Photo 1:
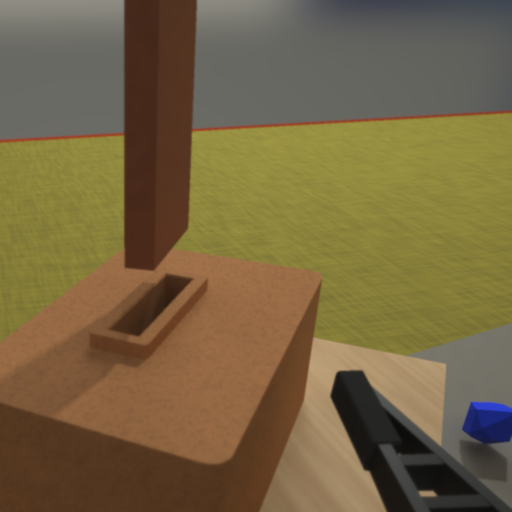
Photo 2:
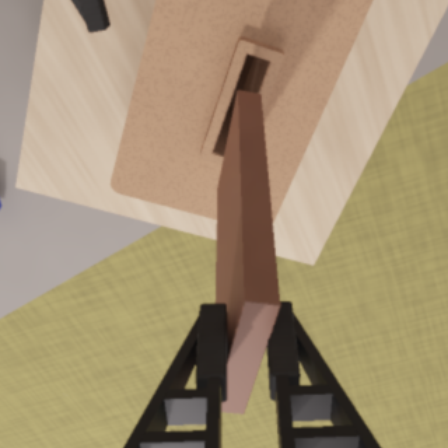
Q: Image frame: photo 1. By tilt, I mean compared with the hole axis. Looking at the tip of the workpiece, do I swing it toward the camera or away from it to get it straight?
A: Away
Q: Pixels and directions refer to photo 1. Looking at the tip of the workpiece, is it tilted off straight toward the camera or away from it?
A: Toward
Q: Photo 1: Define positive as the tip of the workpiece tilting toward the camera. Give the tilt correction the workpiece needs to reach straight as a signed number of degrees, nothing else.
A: -3
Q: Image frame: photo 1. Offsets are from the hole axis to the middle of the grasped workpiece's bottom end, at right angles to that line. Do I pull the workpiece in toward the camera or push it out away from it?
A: Pull it in toward the camera, 5 mm.
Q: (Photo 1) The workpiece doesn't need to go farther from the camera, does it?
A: No, it doesn't.
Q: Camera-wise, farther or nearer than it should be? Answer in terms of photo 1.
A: Farther
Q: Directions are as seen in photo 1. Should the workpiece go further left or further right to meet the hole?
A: left
